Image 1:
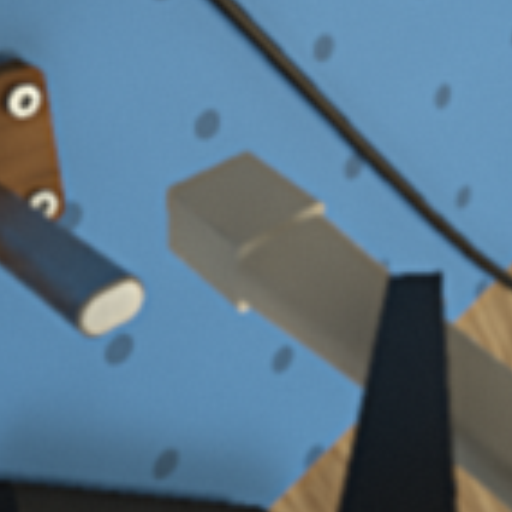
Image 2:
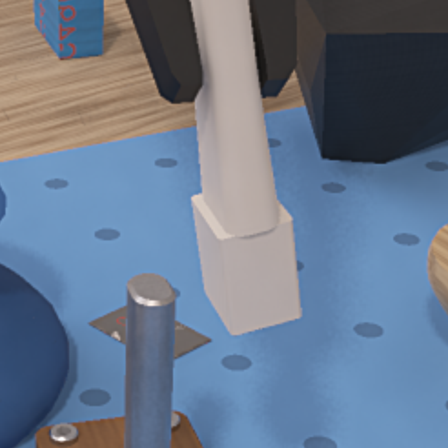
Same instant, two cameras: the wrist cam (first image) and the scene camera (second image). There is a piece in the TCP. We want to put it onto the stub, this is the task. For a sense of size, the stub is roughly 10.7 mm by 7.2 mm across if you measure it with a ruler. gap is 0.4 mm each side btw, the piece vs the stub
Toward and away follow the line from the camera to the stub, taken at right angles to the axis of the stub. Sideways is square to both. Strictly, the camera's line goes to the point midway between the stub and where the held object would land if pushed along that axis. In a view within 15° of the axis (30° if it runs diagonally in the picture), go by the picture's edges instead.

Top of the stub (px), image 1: (113, 307)
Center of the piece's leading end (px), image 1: (208, 198)
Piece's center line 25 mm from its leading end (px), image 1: (320, 285)
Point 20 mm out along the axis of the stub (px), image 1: (193, 368)
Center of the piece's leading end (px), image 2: (252, 304)
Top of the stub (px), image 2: (151, 286)
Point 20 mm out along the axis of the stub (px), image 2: (154, 175)
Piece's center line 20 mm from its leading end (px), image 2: (238, 191)
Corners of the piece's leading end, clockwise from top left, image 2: (203, 290), (270, 272), (303, 318), (232, 338)
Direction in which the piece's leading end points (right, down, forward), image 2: [0.19, 0.81, 0.55]
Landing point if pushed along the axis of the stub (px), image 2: (250, 324)
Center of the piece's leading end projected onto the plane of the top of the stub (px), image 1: (194, 190)
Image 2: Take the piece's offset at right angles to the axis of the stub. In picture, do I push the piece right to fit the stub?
No
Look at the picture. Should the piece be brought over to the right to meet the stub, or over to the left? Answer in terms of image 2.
left
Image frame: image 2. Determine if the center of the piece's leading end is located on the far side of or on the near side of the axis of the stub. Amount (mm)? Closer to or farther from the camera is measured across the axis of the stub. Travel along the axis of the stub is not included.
Near side, 10.8 mm
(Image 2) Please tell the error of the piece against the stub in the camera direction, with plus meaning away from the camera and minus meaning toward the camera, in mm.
-10.8 mm
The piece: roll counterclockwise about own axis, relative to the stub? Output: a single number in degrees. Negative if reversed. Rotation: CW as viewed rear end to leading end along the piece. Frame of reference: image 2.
0
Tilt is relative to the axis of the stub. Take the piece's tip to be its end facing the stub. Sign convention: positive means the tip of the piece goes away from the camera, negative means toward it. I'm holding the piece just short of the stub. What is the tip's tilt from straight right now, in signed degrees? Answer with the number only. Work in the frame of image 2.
3
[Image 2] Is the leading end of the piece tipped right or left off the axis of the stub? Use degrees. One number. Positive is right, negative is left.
9
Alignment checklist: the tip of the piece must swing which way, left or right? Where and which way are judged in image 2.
left
